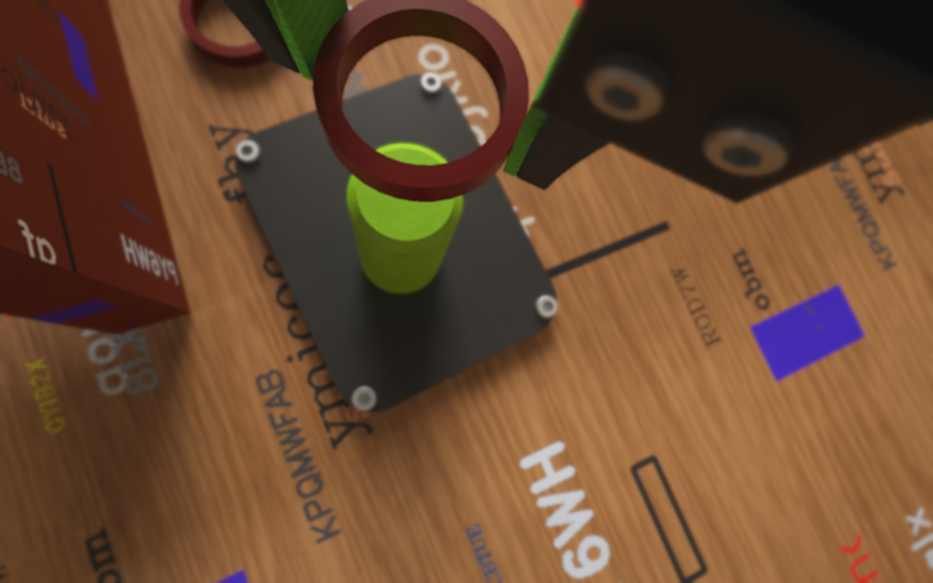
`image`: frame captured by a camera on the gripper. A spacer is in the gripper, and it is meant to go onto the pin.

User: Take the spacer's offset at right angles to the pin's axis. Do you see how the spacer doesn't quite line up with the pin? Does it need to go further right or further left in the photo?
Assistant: It needs to go further left.
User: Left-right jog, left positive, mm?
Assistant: 1 mm
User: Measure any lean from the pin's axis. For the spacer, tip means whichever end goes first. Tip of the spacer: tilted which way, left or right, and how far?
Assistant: 2° to the right
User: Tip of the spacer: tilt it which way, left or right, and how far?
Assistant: 2° to the left
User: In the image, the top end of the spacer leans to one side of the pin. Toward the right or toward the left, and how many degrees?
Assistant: Toward the left, 2°
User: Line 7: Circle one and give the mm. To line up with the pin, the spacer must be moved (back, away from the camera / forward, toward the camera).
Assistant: Forward, toward the camera, 5 mm
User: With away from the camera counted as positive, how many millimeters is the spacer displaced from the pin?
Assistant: 5 mm
